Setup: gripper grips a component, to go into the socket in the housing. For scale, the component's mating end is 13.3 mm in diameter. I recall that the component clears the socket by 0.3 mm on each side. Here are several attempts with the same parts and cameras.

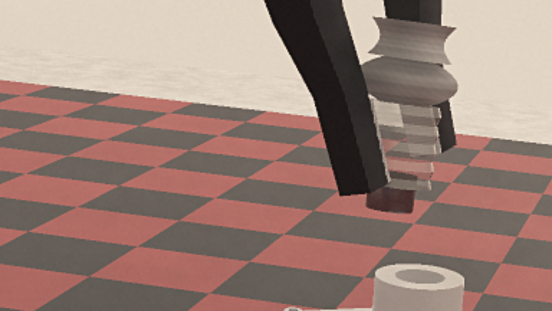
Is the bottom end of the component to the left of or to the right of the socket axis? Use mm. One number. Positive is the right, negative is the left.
-10.0
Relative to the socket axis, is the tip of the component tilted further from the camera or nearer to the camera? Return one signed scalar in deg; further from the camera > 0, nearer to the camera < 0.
-7
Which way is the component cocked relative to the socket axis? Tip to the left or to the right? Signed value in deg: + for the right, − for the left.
-3
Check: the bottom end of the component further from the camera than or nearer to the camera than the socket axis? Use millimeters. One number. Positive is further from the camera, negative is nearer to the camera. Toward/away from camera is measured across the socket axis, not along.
11.1

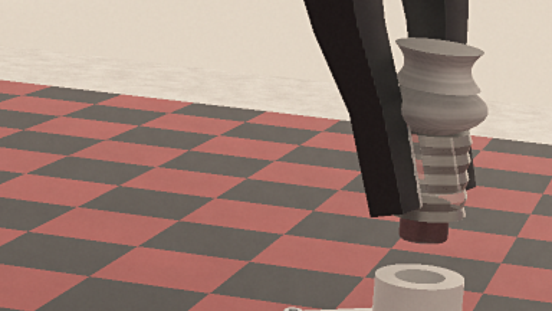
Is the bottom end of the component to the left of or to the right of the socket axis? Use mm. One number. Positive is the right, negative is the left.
0.0
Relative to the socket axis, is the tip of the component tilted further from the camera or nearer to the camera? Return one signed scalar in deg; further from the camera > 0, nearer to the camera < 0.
0
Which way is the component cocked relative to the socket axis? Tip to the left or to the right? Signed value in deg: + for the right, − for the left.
0
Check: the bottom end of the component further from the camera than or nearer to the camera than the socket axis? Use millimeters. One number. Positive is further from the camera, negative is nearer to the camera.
0.0

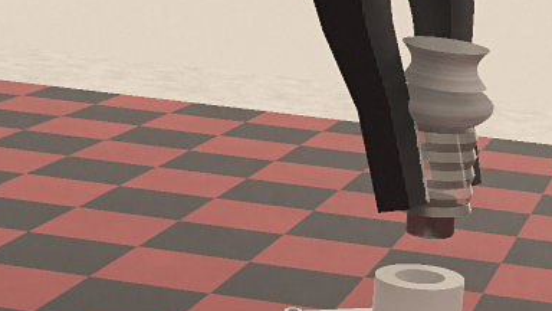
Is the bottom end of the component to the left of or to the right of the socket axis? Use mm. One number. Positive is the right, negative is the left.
1.7
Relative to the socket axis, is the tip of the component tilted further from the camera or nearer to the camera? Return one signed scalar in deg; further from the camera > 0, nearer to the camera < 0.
0
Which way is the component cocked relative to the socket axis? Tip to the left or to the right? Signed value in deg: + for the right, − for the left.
0
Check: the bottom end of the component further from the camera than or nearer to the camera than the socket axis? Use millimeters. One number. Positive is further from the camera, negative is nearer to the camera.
7.2

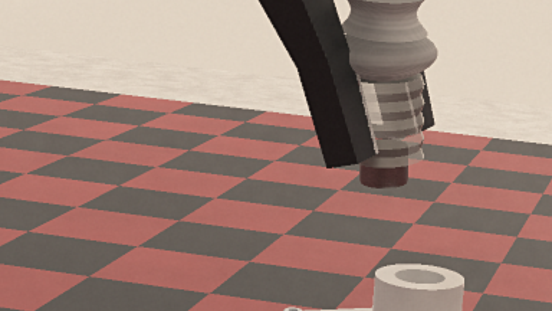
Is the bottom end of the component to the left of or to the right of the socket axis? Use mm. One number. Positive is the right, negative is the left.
-11.9
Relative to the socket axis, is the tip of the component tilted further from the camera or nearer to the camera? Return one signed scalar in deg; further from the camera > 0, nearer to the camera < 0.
5
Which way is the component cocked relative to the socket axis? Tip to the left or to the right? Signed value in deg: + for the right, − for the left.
4
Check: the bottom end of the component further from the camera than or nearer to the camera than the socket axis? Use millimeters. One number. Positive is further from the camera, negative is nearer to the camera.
7.4

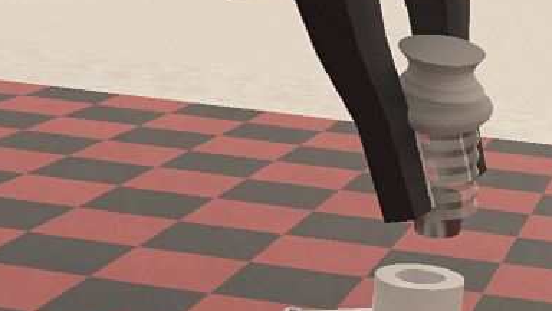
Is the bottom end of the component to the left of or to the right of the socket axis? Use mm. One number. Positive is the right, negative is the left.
3.8
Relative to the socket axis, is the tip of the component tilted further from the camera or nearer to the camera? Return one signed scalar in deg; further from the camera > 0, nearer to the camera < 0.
8
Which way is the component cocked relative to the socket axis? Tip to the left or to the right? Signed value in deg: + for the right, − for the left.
4
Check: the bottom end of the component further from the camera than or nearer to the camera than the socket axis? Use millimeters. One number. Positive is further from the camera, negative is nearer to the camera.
13.9

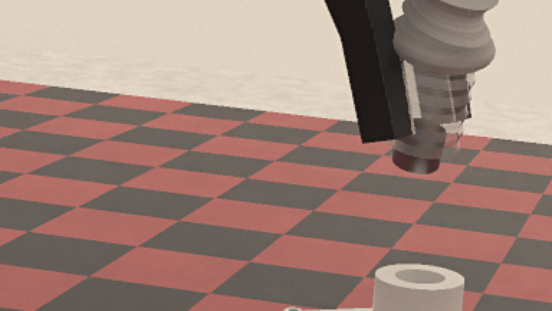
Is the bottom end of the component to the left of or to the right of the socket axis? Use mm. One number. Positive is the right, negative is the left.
-3.8
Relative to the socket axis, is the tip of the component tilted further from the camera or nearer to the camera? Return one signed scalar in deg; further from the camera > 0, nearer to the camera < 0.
15
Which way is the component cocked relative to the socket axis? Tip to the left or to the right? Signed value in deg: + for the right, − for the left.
-7
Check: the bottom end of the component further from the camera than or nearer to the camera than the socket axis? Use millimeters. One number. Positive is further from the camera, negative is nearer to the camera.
4.3

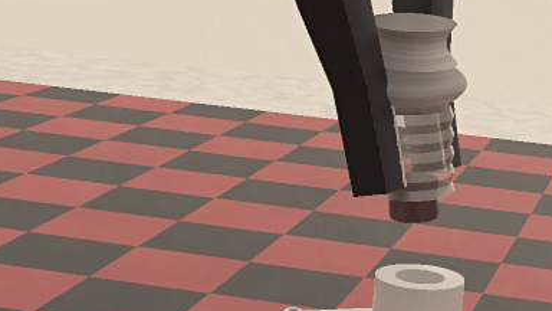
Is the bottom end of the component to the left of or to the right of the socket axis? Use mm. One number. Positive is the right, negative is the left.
-3.0
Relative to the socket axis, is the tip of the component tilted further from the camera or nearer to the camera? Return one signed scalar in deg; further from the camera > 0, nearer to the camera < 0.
3
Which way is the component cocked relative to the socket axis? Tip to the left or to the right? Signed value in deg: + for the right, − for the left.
5
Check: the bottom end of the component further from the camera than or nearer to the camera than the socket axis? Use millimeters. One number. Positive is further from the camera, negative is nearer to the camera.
-4.9

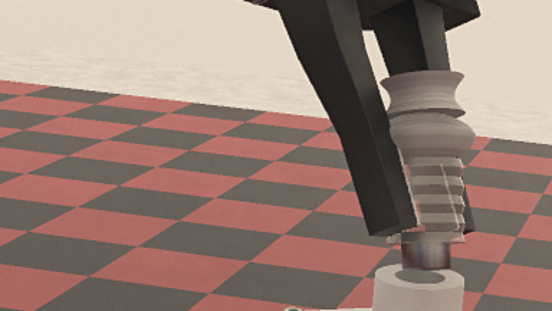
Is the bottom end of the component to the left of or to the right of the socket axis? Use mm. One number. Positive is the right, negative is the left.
1.6
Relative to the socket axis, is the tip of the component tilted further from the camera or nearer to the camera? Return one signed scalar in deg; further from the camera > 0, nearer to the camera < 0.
-18
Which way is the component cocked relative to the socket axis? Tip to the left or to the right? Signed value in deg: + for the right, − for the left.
6
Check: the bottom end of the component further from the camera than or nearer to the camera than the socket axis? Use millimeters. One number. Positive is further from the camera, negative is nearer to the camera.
-0.8
